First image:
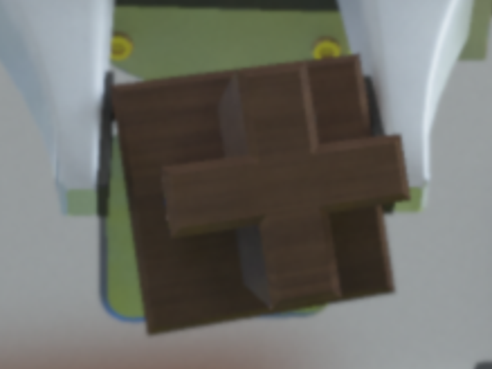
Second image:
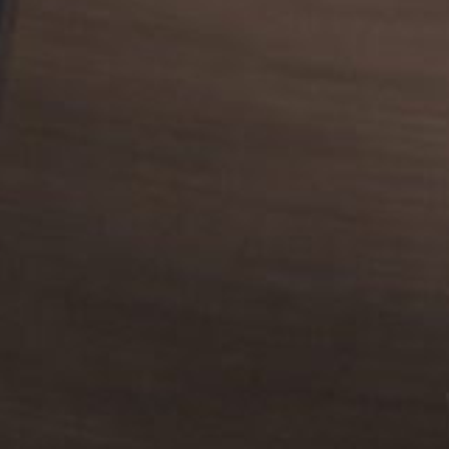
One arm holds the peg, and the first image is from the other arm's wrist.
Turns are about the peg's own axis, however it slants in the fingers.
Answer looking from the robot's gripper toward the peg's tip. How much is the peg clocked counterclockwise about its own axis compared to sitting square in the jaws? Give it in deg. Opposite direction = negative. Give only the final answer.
-8
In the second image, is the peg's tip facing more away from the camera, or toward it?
away
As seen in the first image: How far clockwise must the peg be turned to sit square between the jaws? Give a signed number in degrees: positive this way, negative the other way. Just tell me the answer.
8
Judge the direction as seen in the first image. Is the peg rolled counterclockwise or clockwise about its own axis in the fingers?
counterclockwise
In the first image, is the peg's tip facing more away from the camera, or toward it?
toward
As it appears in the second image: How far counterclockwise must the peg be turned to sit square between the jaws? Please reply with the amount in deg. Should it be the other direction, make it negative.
8
